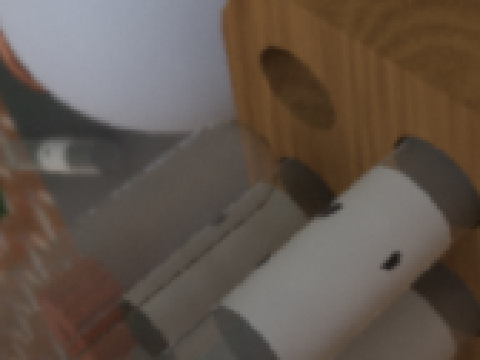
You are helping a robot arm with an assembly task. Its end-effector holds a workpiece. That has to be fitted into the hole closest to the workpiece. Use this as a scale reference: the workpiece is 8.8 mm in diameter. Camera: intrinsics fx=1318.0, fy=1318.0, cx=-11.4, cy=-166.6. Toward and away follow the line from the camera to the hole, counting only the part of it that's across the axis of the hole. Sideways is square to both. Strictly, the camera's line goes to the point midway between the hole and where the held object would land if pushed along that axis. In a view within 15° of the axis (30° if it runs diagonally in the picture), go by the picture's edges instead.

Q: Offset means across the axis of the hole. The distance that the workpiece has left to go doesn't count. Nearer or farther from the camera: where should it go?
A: farther
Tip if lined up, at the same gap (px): (241, 133)
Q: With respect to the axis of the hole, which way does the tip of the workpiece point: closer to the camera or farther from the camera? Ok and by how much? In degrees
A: 8° farther
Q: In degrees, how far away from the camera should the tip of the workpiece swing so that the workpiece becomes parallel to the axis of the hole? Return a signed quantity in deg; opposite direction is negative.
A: -8
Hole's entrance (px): (297, 88)
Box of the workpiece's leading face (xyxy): [244, 124, 277, 162]
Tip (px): (261, 143)
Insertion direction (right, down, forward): [0.78, -0.50, 0.37]
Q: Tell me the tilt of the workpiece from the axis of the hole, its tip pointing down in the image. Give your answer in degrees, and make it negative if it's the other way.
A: +1
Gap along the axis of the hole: 8 mm
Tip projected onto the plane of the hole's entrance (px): (316, 97)
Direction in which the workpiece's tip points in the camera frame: [0.77, -0.41, 0.49]
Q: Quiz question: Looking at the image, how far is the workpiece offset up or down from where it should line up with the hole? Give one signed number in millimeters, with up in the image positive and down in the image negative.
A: -2 mm
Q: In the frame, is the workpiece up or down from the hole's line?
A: It's down from the line in the frame.
